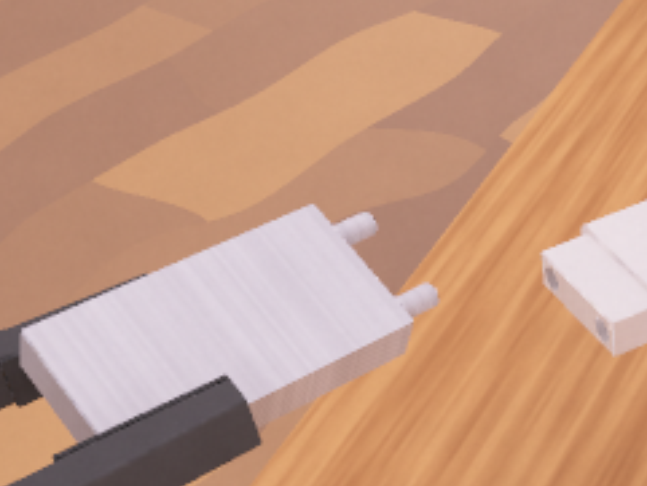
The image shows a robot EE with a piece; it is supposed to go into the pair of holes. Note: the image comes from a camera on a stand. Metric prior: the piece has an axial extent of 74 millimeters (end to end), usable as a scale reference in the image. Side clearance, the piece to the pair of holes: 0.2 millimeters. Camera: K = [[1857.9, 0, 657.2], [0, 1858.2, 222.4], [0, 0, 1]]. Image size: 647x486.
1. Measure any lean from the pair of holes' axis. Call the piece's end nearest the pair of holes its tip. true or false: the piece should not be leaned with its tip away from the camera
true
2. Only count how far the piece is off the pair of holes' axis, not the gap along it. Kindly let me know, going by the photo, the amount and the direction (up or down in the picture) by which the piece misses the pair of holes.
Up, 21.9 mm
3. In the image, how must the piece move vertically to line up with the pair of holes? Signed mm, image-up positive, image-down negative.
-21.9 mm
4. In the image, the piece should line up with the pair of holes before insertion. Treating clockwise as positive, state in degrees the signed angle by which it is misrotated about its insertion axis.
+21°
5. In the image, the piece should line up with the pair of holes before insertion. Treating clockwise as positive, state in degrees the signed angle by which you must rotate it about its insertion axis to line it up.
-21°
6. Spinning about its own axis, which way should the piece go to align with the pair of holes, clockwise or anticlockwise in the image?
It should go anticlockwise.
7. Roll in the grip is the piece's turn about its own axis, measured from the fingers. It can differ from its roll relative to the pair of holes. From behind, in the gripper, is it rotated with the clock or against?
with
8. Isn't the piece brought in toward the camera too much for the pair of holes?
No
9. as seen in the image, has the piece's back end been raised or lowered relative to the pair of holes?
it's been lowered.
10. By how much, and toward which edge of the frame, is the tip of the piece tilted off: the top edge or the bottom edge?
4° toward the top edge
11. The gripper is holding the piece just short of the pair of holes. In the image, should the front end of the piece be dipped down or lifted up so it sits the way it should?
down
